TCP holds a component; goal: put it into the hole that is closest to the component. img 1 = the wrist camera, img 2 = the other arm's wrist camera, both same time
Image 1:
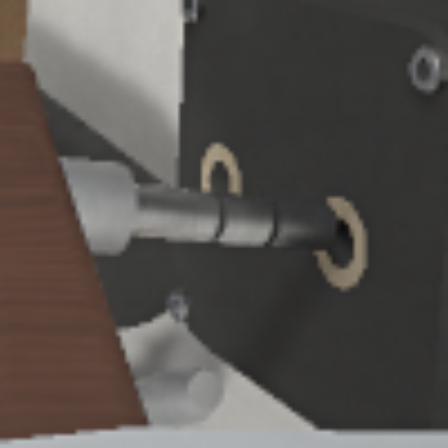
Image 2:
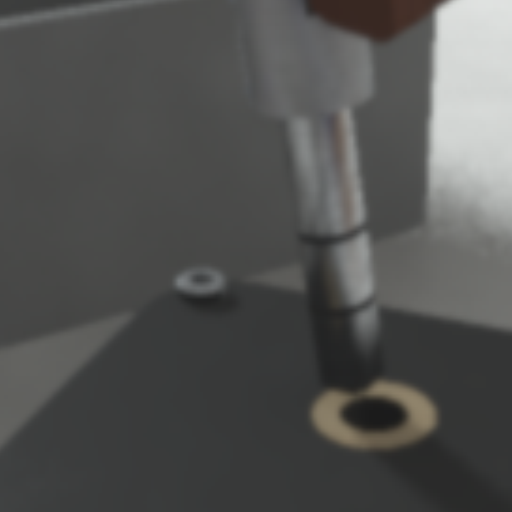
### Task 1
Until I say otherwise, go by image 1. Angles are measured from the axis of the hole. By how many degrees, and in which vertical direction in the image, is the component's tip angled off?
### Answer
9° down
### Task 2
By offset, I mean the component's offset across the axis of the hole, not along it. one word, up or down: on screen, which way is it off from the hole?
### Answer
up
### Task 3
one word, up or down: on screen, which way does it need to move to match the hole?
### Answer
down
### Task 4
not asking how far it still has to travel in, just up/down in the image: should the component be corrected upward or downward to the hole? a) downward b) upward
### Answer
a
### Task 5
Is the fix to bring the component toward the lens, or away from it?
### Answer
Away from the lens, 1.8 mm.
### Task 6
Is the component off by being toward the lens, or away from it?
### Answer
Toward the lens, 1.8 mm.
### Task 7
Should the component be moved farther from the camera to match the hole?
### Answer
Yes
